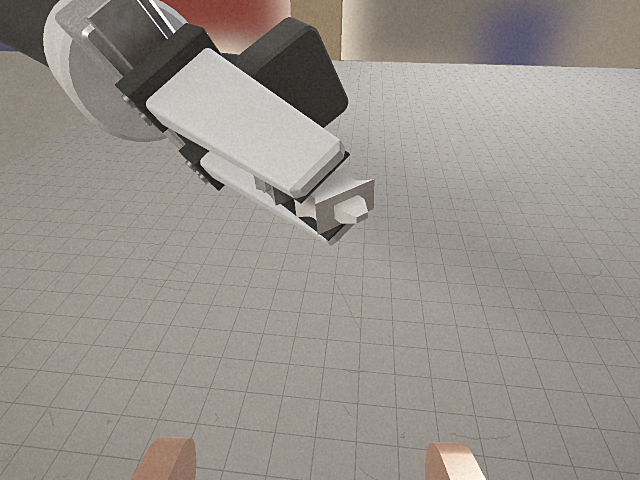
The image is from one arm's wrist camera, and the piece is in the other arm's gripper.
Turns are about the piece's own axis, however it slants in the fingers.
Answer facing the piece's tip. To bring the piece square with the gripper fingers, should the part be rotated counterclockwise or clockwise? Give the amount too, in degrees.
26° counterclockwise
